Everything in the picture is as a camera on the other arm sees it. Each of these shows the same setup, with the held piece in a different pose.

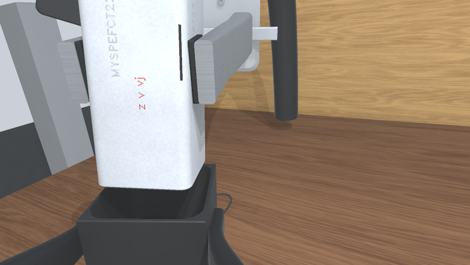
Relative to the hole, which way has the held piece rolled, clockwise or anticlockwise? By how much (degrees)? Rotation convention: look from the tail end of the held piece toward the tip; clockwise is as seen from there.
Clockwise, 3°
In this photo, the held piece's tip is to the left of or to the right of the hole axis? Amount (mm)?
Right, 0.7 mm
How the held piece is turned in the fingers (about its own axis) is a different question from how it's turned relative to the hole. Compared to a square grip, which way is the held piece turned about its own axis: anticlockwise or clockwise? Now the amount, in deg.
0°
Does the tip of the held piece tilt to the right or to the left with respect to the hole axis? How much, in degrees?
Left, 3°
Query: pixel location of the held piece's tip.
(158,171)
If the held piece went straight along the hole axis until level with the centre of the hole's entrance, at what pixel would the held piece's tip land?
(159,183)

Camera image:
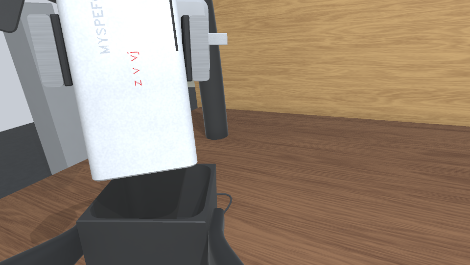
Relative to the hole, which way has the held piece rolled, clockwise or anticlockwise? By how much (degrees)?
Anticlockwise, 13°
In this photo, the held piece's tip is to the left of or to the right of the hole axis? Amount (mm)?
Left, 1.9 mm
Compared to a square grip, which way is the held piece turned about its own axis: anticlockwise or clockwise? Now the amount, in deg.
0°
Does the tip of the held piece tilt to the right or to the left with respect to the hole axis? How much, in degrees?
Right, 2°
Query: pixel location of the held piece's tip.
(150,161)
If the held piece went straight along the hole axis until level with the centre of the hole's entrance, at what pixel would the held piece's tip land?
(153,189)

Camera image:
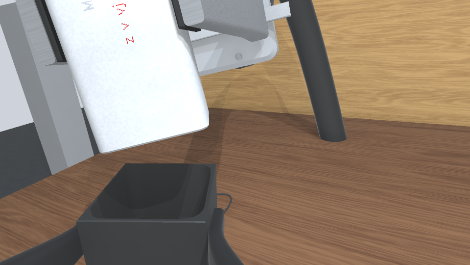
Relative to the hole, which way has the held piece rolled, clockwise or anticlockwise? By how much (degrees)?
Anticlockwise, 7°
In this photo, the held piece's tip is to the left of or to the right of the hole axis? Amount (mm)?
Right, 4.0 mm
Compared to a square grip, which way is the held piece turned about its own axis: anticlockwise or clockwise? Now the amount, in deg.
Anticlockwise, 16°
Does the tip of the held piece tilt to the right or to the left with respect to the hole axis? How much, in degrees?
Right, 10°
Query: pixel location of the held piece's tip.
(162,130)
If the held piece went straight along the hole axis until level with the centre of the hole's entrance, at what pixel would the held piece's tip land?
(168,193)

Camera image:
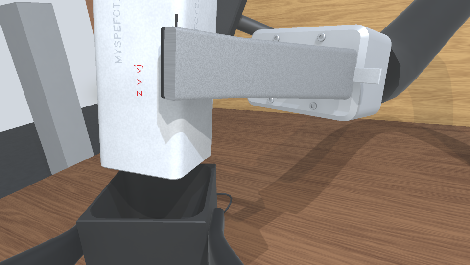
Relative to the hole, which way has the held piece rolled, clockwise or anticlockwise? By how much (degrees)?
Clockwise, 15°
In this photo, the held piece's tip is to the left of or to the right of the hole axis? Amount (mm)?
Right, 2.2 mm
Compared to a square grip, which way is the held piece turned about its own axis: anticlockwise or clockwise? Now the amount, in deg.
Anticlockwise, 28°
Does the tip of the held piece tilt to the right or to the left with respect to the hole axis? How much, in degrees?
Left, 5°
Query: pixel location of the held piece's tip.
(160,160)
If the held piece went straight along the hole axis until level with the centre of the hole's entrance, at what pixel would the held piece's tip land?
(162,178)

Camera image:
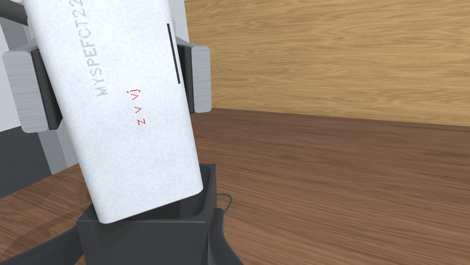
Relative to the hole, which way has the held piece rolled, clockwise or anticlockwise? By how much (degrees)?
Anticlockwise, 24°
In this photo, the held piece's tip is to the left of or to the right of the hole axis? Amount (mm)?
Left, 3.5 mm
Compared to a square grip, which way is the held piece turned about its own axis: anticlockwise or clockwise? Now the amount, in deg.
0°
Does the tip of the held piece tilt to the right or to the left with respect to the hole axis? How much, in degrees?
Right, 7°
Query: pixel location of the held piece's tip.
(149,185)
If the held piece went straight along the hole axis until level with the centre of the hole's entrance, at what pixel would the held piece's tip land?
(150,197)

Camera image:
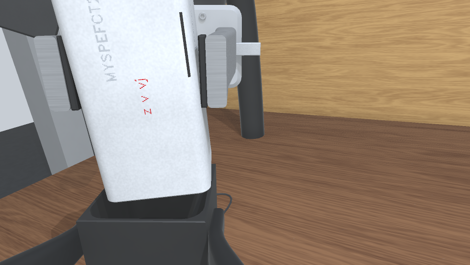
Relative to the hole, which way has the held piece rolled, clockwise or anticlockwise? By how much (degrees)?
Anticlockwise, 5°
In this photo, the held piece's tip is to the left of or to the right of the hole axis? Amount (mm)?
Right, 3.9 mm
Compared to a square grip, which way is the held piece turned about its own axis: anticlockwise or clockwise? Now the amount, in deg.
0°
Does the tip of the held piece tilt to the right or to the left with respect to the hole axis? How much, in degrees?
Right, 4°
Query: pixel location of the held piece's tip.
(166,172)
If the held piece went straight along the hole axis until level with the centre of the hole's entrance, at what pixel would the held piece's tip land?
(168,193)

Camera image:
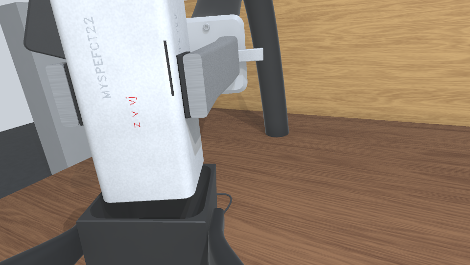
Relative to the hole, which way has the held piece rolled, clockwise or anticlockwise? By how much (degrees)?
0°
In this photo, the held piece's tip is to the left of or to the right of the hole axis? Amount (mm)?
Right, 1.0 mm
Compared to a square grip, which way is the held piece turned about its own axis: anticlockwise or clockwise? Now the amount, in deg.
0°
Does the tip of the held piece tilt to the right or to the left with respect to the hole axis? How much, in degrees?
Right, 4°
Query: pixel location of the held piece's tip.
(159,178)
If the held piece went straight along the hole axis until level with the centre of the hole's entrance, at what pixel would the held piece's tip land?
(159,181)

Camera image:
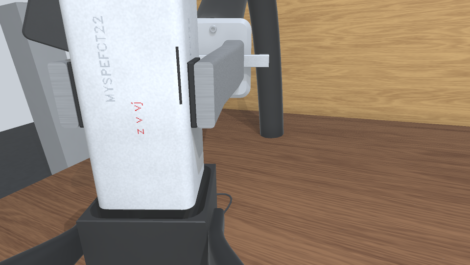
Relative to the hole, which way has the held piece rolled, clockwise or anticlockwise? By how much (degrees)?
0°
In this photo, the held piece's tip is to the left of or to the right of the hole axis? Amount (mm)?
0.0 mm
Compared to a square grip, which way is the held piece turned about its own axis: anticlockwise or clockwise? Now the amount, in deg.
0°
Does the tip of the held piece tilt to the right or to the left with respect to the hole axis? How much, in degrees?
0°
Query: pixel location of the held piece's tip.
(157,185)
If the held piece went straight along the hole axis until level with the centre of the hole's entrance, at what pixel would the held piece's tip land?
(158,187)
